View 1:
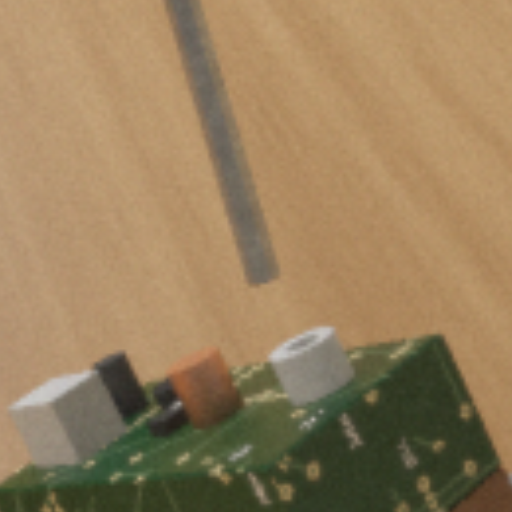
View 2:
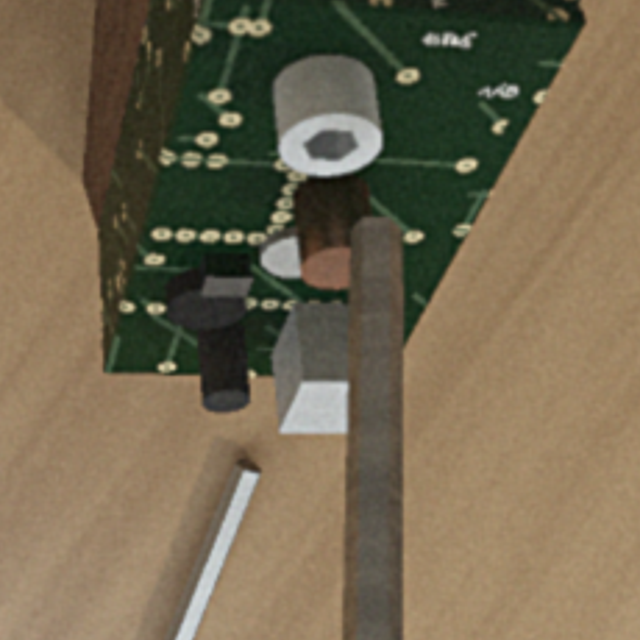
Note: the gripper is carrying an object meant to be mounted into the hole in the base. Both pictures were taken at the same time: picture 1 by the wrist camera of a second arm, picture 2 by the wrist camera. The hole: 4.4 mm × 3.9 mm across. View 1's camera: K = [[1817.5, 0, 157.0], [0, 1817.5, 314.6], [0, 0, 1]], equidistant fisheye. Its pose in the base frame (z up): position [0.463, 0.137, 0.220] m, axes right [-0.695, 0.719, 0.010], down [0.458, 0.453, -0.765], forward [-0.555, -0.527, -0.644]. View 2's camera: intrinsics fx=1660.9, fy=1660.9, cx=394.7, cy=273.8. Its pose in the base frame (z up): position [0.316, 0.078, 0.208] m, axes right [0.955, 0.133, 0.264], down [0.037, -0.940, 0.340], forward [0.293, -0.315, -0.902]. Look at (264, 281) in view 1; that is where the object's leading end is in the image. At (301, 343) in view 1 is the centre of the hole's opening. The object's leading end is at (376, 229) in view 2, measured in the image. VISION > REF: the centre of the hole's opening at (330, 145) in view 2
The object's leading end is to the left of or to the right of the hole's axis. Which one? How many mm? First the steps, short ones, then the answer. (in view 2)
Tip at (376, 229), hole at (330, 145)
Gap along the axis ≈ 8.2 mm
Pushed straight in, it lands at (363, 134)
Its miss has a component of 33.4 px right
Scale that way ≈ 13.65 px/mm
Offset = 33.4 / 13.65 = 2.4 mm
Final answer: Right, 2.4 mm
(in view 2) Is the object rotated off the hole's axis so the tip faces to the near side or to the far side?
Far side
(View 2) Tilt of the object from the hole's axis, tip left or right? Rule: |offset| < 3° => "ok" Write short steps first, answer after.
Tip at (376, 229)
20 mm back along its center line: (374, 474)
If it were straight, that would be at (413, 489)
The difference has a component of 36.5 px left
At about 15.67 px/mm, that's 36.5 / 15.67 = 2.3 mm
Its tail end leans asin(2.3 / 20) = 7° that way, so its tip points right
Final answer: Right
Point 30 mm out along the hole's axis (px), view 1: (177, 89)
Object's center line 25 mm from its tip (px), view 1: (196, 50)
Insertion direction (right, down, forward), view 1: [0.44, 0.88, 0.18]
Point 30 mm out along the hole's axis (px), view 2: (379, 524)
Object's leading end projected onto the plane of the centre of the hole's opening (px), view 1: (298, 350)
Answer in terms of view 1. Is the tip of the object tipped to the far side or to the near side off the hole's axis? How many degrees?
Near side, 2°
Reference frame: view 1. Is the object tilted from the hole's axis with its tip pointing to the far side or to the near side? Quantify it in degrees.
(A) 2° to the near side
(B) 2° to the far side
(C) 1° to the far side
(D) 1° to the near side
A
